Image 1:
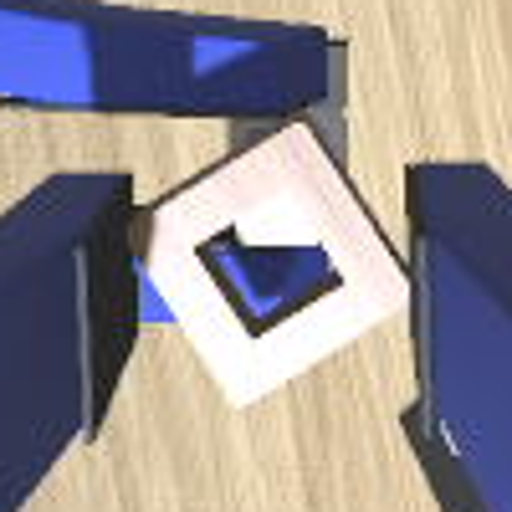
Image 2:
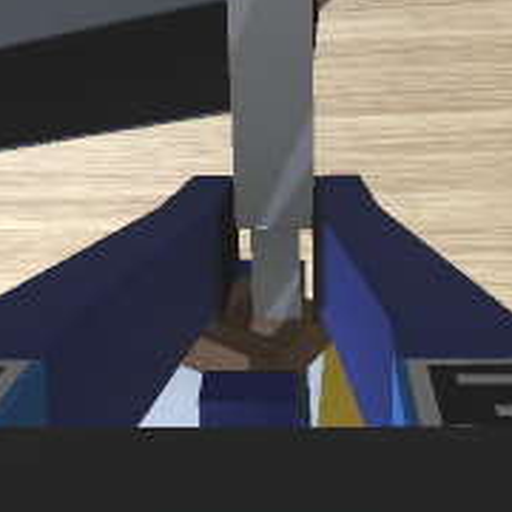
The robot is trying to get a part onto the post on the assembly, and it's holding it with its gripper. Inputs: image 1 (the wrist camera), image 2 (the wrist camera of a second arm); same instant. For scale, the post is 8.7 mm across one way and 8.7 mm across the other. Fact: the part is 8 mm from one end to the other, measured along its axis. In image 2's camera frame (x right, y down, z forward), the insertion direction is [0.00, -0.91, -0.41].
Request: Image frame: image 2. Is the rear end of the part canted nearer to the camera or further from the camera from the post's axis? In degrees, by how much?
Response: 0.0°
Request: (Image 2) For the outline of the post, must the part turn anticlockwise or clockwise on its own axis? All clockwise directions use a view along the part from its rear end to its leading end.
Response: clockwise
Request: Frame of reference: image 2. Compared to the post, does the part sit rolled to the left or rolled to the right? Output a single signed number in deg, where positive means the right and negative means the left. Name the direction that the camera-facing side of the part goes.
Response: -33.2
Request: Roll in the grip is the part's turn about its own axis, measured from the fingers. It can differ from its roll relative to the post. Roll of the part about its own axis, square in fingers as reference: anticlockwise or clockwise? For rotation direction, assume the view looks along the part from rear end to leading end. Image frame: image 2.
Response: anticlockwise
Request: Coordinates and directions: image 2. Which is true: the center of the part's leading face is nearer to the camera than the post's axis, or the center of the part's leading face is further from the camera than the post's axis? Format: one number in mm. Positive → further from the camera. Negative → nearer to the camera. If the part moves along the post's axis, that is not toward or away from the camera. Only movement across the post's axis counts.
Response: -1
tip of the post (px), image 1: (281, 203)
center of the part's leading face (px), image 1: (272, 245)
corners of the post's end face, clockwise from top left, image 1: (238, 160), (324, 161), (323, 245), (238, 244)
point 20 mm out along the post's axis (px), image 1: (273, 248)
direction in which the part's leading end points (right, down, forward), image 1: [0.02, -0.11, 0.99]
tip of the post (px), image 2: (277, 304)
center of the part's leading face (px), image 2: (256, 316)
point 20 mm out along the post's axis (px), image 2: (279, 390)
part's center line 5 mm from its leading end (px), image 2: (256, 338)
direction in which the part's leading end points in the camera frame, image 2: [0.00, -0.91, -0.41]
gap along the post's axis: 2 mm
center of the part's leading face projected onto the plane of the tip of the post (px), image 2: (256, 307)
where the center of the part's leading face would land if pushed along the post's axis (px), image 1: (273, 241)
